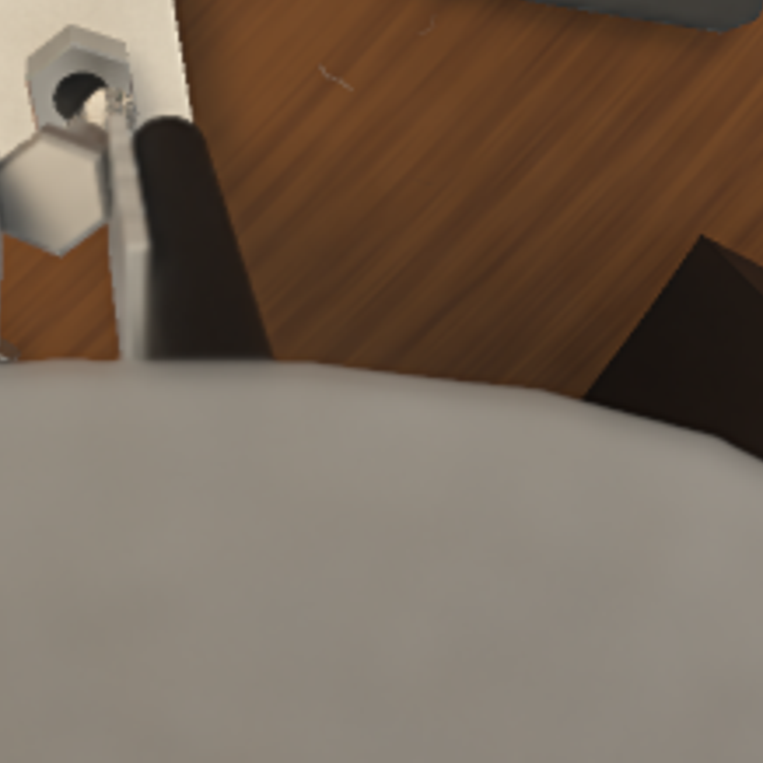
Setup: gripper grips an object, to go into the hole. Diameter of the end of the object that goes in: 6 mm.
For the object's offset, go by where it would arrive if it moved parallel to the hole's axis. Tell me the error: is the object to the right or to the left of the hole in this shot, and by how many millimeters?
To the right, 3 millimeters
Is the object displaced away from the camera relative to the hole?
No
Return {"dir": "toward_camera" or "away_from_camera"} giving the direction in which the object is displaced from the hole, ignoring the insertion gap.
{"dir": "toward_camera"}
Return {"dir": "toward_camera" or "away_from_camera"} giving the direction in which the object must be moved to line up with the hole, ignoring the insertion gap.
{"dir": "away_from_camera"}
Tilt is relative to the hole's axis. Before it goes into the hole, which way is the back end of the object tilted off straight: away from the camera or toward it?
The back end is tilted 13° toward the camera.
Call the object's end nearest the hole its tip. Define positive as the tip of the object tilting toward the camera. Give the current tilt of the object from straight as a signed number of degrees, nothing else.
-13
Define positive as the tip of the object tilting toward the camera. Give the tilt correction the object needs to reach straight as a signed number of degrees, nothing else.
13
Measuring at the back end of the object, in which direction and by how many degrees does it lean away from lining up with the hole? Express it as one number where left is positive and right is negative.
+8°
